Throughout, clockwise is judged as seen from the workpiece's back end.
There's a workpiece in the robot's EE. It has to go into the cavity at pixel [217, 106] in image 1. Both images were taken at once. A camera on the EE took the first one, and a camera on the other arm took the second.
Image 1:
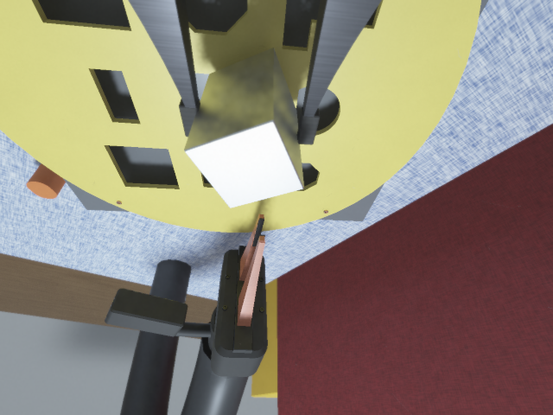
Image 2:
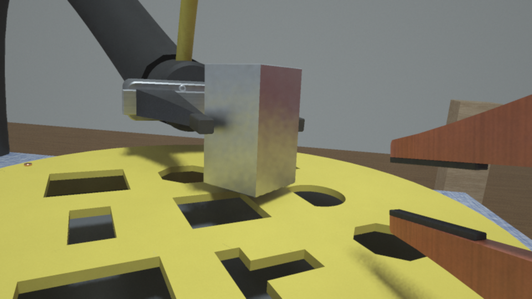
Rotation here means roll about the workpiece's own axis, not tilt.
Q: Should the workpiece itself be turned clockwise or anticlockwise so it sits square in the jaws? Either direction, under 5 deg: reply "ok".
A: clockwise
